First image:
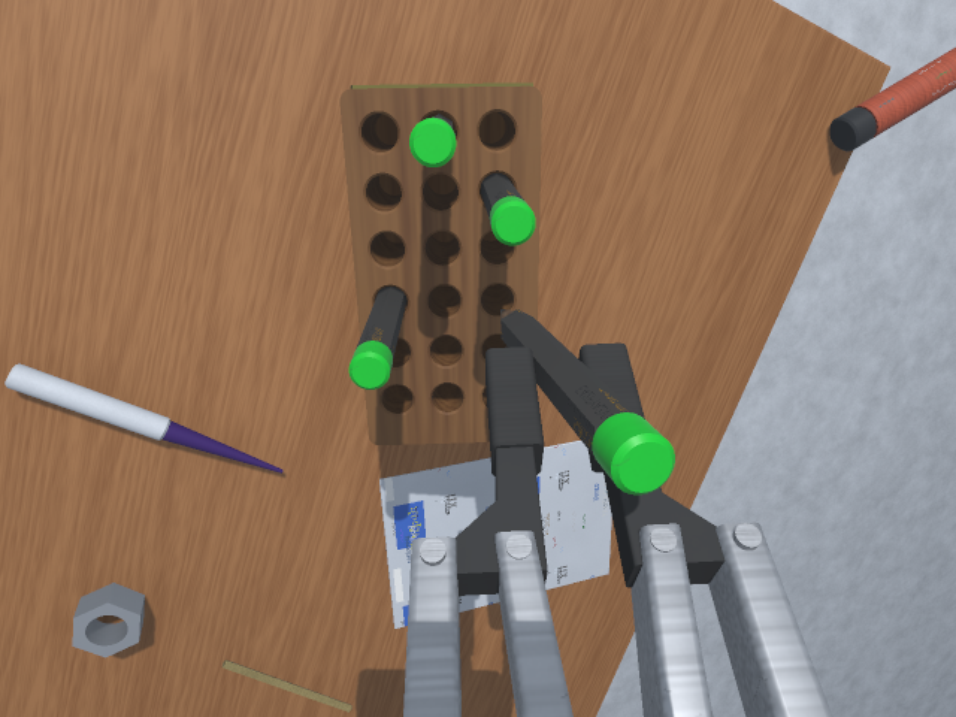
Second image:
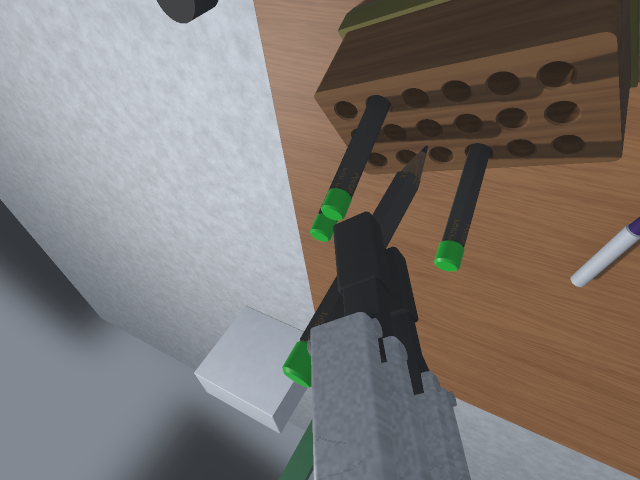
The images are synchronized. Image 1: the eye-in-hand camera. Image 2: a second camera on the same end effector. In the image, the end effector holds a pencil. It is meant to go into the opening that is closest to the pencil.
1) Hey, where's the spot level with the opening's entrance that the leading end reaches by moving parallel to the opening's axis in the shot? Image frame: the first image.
(496, 286)
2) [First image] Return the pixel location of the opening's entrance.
(497, 300)
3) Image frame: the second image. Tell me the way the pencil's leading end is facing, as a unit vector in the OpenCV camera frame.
[0.48, -0.75, 0.45]
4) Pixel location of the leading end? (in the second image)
(426, 146)
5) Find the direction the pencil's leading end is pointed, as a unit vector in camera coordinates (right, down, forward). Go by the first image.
[-0.18, -0.30, 0.94]
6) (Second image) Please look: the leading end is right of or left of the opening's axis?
Left
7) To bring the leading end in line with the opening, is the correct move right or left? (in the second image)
Right
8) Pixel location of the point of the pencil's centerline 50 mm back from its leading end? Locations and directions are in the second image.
(374, 239)
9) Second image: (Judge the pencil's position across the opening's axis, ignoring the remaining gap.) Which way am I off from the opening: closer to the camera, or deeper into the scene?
Deeper into the scene.
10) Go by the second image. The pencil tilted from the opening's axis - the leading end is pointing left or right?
Right
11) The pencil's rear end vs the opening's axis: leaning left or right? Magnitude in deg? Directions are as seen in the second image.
Left, 7.3°
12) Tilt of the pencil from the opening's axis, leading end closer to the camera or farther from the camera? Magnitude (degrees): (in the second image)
Farther, 5.4°
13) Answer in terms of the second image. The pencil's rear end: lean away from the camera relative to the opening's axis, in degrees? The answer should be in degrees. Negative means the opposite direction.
-5.4
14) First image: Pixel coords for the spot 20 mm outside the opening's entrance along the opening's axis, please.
(501, 318)
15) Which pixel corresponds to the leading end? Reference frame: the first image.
(501, 310)
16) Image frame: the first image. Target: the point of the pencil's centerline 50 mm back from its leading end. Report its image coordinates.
(547, 360)
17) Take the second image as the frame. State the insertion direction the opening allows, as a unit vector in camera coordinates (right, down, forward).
[0.36, -0.84, 0.39]
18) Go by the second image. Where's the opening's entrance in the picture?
(456, 92)
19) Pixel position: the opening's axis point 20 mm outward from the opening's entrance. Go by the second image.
(444, 127)
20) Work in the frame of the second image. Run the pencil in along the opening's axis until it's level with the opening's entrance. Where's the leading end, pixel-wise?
(444, 95)
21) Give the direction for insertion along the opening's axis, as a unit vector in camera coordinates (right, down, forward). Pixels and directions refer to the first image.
[-0.04, -0.37, 0.93]
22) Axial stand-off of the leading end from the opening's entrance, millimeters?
28.8 mm
